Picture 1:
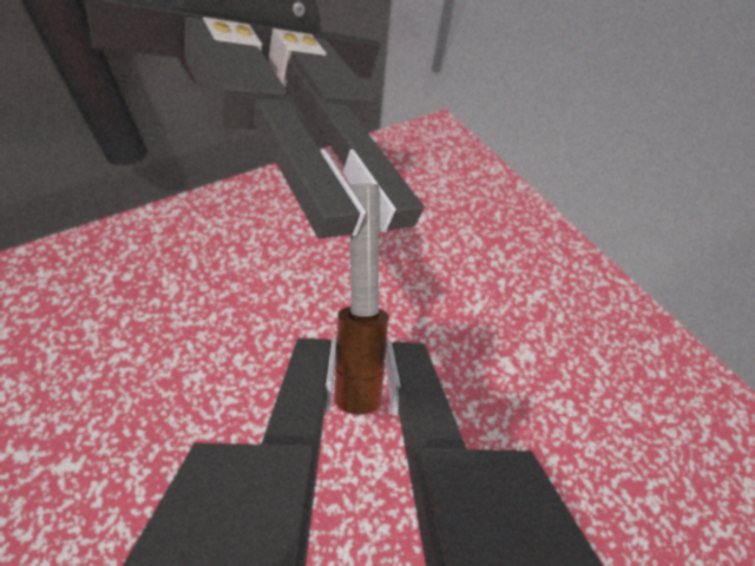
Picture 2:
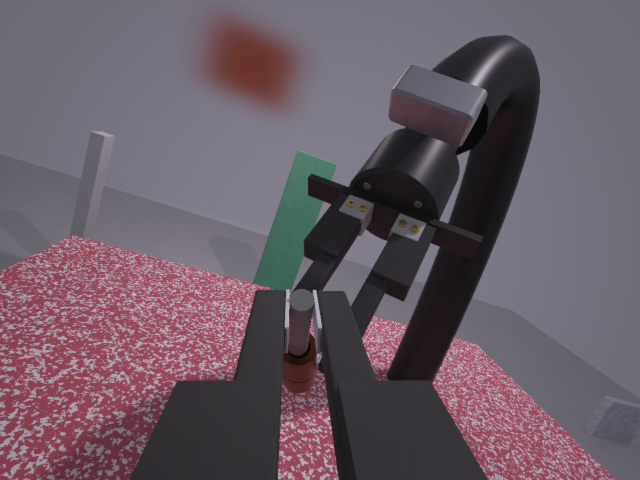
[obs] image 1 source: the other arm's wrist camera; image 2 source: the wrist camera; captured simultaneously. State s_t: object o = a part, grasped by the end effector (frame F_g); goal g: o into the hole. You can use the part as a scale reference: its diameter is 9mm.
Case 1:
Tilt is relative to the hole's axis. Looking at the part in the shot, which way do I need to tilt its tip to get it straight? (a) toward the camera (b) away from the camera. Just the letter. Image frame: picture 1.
b
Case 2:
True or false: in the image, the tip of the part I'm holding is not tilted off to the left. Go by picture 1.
True
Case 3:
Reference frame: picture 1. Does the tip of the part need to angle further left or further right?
Further left
